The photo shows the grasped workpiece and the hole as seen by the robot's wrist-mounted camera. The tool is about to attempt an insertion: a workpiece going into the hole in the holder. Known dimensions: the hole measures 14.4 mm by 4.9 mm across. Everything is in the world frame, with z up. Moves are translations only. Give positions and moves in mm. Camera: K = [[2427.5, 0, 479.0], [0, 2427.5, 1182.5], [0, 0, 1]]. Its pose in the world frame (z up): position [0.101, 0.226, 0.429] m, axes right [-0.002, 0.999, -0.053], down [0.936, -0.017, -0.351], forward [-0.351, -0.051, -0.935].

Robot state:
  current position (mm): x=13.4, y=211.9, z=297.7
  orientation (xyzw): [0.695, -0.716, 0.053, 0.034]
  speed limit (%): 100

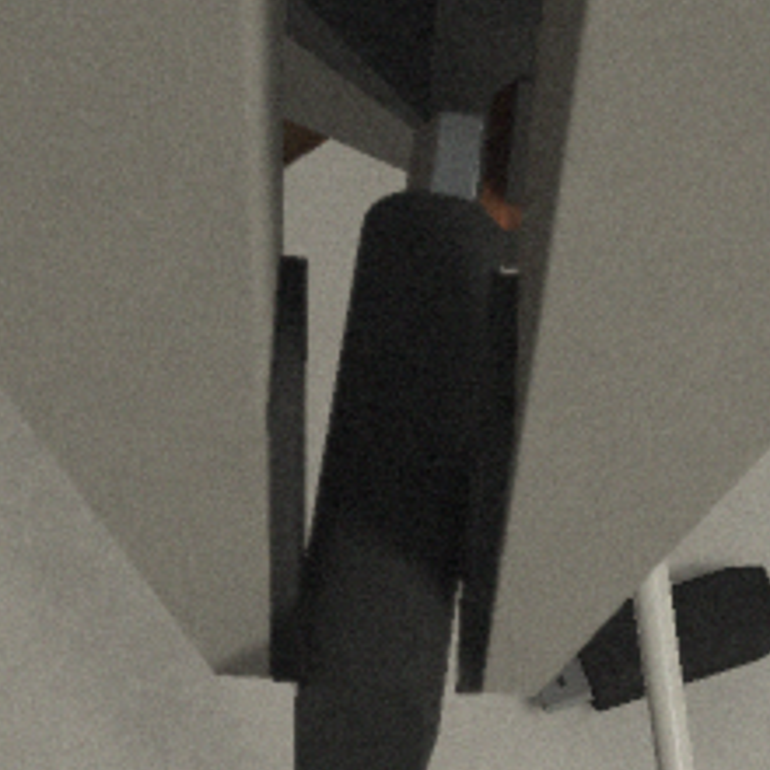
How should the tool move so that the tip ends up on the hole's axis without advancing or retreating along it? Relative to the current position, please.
x=0.2, y=5.3, z=-0.5
